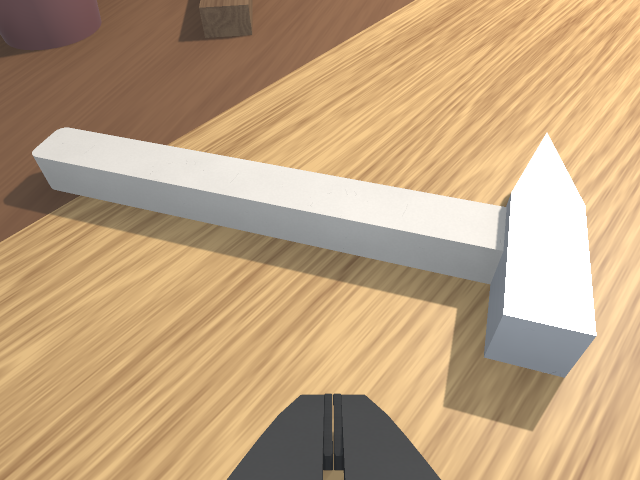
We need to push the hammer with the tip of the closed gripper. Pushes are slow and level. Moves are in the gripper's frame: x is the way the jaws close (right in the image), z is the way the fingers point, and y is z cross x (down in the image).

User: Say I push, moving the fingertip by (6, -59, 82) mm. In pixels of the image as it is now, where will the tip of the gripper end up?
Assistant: (344, 158)

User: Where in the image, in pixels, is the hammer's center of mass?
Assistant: (498, 246)

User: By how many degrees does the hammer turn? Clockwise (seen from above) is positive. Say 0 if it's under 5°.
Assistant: 34
